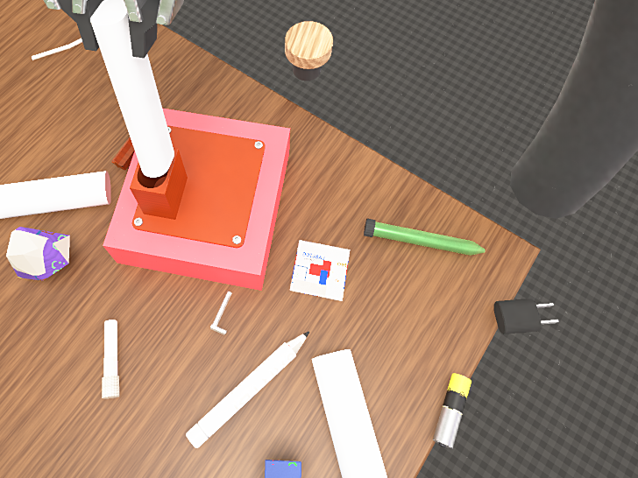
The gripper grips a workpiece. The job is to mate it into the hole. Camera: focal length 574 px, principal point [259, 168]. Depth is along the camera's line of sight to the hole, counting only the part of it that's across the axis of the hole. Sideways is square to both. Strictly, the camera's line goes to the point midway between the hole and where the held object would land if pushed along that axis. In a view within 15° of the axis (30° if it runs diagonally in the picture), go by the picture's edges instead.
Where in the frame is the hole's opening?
[154, 167]
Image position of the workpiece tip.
[158, 161]
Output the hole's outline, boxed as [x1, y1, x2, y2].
[137, 148, 171, 188]
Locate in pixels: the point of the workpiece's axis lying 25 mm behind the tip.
[150, 135]
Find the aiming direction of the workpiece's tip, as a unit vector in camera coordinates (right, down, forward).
[0.09, 0.69, 0.72]
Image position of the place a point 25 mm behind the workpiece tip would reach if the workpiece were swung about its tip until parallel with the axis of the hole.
[151, 143]
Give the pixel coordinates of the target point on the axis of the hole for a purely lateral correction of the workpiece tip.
[150, 158]
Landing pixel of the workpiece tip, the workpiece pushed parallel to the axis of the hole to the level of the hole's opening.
[162, 170]
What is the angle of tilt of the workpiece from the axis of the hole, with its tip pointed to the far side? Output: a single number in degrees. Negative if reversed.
-17
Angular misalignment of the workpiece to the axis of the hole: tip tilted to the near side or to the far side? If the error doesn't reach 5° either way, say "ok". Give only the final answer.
Near side
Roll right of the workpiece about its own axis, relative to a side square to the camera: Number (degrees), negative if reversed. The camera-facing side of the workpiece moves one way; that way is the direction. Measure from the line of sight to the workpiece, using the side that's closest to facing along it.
-31
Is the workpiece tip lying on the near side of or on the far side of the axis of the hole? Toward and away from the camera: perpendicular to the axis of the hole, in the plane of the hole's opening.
Near side
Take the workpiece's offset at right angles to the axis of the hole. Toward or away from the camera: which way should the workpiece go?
Away from the camera
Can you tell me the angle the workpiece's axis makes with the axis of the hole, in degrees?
17
